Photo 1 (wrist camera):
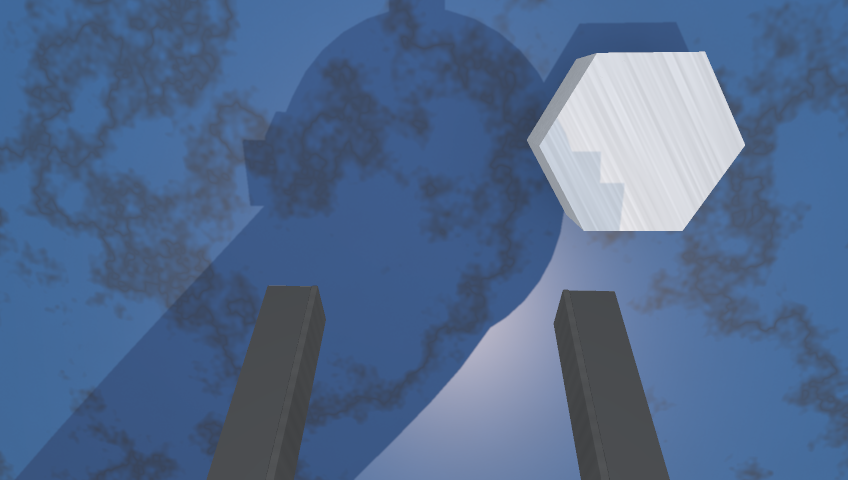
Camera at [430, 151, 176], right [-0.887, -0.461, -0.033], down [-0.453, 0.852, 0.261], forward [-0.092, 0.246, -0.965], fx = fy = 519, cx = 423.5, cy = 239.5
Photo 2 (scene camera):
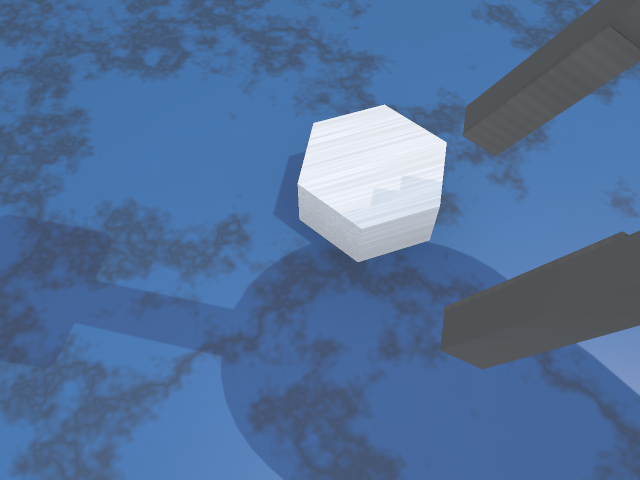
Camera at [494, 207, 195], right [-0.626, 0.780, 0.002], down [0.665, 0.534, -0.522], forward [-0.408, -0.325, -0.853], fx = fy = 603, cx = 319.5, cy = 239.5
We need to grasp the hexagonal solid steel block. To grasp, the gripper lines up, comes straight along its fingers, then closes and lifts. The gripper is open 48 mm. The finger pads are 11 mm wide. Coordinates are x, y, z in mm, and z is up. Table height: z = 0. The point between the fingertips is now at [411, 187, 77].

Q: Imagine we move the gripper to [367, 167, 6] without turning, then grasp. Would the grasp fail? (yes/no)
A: yes

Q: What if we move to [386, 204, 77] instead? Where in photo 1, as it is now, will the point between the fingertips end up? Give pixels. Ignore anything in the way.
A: [507, 420]

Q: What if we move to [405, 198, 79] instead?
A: [442, 363]

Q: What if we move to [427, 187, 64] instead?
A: [376, 251]

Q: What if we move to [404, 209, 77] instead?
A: [423, 401]

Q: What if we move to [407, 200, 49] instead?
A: [432, 309]

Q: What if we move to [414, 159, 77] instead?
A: [497, 177]

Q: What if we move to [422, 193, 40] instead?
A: [397, 253]

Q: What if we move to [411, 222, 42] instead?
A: [382, 358]
